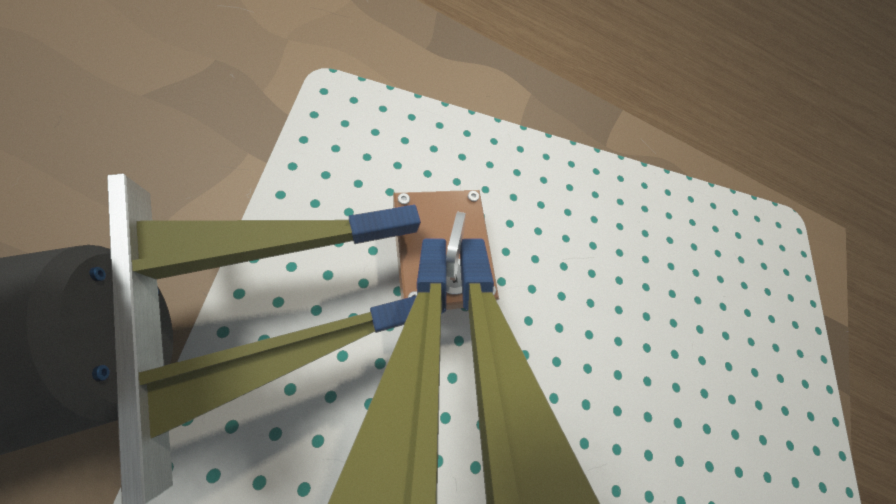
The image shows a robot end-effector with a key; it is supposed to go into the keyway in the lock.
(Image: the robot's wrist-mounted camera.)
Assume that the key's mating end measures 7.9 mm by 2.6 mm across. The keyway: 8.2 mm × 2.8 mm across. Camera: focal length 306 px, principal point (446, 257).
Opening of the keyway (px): (454, 275)
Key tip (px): (454, 275)
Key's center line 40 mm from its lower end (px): (456, 237)
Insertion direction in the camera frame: [-0.18, 0.28, 0.94]
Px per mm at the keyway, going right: 1.8
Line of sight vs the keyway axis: 17.8°
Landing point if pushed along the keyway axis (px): (451, 278)
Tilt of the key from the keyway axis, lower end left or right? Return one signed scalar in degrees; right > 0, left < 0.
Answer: 10.1
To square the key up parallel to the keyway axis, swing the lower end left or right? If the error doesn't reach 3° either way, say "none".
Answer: Left
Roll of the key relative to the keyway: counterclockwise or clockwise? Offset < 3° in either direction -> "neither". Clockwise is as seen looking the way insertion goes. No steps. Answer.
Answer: Clockwise
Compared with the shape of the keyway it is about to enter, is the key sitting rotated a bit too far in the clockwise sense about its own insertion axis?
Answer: Yes
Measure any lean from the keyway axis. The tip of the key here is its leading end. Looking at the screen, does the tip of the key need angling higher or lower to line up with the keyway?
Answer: Higher
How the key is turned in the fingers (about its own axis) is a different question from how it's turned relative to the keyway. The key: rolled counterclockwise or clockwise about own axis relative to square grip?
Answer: Clockwise
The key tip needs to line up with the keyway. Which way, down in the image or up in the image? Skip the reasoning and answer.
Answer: Up
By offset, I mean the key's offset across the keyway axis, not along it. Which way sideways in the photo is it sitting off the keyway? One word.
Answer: left
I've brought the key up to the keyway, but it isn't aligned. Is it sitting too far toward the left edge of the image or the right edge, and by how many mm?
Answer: The left edge, 1.5 mm
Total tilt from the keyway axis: 13.6°
